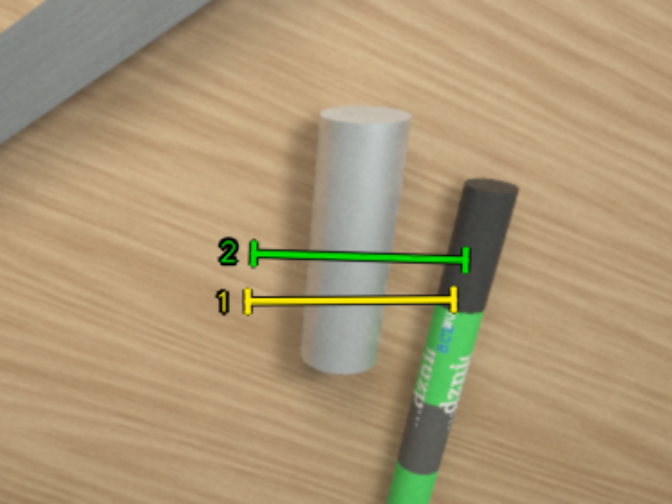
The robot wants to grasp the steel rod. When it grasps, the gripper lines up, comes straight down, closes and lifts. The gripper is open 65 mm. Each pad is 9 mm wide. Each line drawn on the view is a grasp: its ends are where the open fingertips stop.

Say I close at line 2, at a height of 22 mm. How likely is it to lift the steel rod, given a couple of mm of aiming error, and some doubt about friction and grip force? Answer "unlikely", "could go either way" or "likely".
unlikely
